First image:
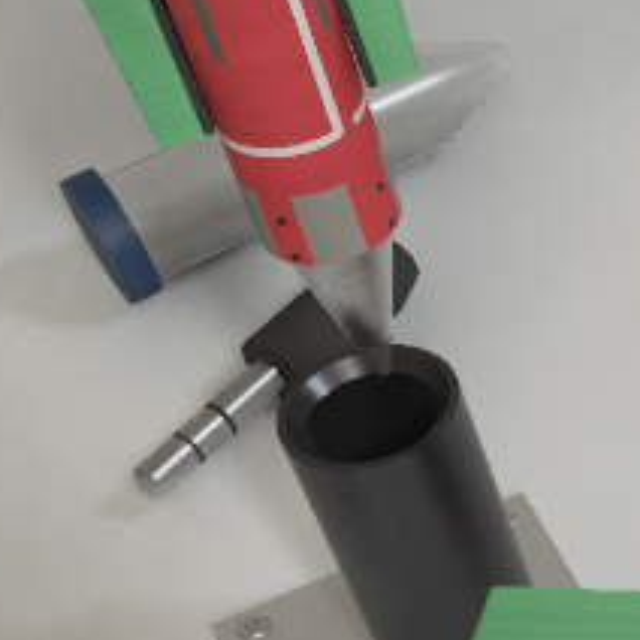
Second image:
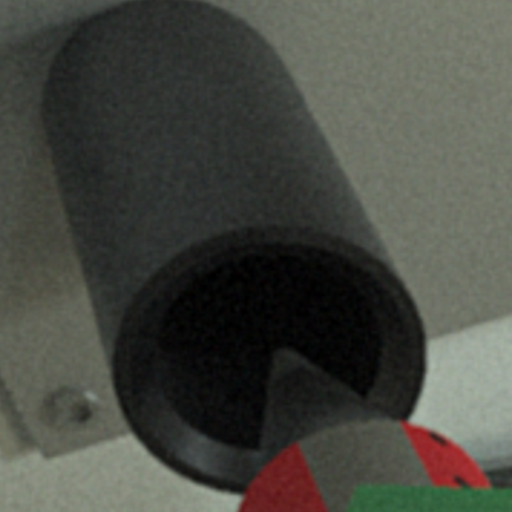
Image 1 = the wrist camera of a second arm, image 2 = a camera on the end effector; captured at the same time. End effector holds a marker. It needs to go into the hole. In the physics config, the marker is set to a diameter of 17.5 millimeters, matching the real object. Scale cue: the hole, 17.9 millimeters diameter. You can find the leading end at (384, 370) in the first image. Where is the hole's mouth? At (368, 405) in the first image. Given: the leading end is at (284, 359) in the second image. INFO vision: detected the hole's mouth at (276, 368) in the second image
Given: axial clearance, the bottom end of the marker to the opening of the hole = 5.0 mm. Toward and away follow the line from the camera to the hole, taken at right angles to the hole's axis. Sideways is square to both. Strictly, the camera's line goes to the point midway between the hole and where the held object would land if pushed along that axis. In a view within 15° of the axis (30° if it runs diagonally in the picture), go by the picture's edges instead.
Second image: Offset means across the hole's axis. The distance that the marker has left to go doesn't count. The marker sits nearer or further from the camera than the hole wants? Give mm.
Nearer, 3.6 mm.
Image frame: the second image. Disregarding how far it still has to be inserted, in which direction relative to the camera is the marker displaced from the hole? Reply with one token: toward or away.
toward
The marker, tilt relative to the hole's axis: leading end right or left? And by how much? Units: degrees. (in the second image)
1° left
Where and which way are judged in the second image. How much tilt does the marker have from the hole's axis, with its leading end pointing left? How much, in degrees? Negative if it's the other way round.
1
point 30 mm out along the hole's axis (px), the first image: (293, 226)
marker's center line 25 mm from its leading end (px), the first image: (330, 219)
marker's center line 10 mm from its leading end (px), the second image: (314, 424)
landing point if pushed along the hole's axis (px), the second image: (271, 327)
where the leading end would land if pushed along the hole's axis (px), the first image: (395, 398)
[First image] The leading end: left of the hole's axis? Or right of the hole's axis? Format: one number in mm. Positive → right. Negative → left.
3.7
